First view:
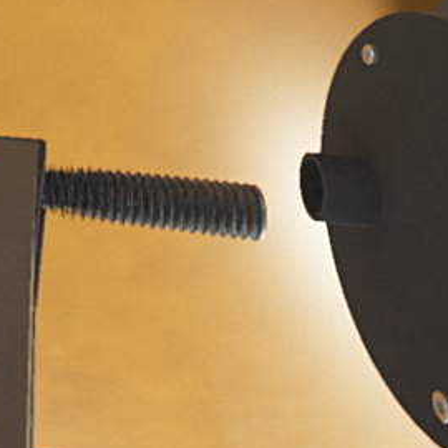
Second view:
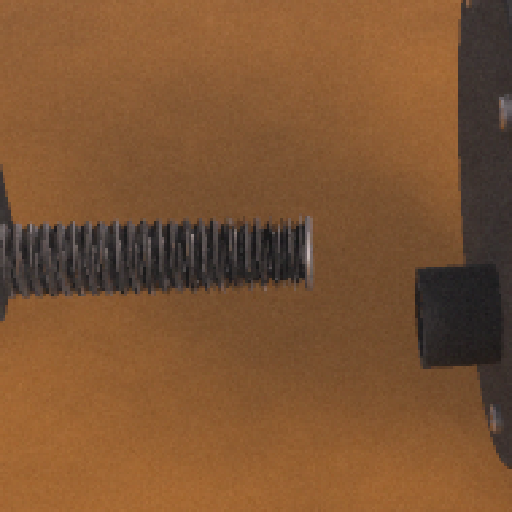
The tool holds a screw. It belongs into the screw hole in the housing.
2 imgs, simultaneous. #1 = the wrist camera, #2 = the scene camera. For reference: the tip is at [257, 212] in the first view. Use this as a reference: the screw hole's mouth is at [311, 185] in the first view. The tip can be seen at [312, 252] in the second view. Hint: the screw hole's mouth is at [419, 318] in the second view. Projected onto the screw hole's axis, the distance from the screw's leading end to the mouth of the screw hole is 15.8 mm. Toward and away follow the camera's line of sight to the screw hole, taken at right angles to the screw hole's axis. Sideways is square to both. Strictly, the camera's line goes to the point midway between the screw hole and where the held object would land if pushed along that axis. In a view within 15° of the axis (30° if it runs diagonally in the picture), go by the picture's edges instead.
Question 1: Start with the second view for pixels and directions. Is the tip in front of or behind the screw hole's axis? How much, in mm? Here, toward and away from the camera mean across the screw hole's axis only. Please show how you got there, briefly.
The second view: tip at [312, 252], screw hole at [419, 318]
The first view: tip at [257, 212], screw hole at [311, 185]
Let g be the gap along the axis, d the offset away from the second view's camera, and s the offset downward in the second view
s ≈ -11.1 mm
In the second view it looks 15.5 mm out along the axis: 1.0 g + 0.07 d = 15.5
In the first view it looks 6.5 mm across the axis (down is positive): -0.98 d - 0.22 s = 6.5
Solving: g = 15.8 mm, d = -4.1 mm
=> 4.1 mm in front

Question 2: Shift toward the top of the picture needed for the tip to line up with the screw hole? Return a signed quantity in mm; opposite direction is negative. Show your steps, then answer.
Tip at [312, 252], screw hole at [419, 318]
Gap along the axis ≈ 15.8 mm
Pushed straight in, it lands at [416, 245]
Its miss has a component of 72.8 px toward the top of the picture
Scale that way ≈ 6.53 px/mm
Offset = 72.8 / 6.53 = 11.1 mm
=> -11.1

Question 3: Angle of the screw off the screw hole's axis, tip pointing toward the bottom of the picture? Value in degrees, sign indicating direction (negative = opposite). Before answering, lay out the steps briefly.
Tip at [312, 252]
30 mm back along its center line: [116, 258]
If it were straight, that would be at [116, 266]
The difference has a component of 8.2 px toward the top of the picture
At about 6.54 px/mm, that's 8.2 / 6.54 = 1.3 mm
Its tail end leans asin(1.3 / 30) = 2° that way, so its tip points toward the bottom of the picture
=> 2
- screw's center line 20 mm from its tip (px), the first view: [165, 202]
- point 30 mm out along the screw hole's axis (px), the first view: [182, 173]
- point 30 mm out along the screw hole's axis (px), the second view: [226, 331]
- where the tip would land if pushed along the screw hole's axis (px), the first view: [333, 219]
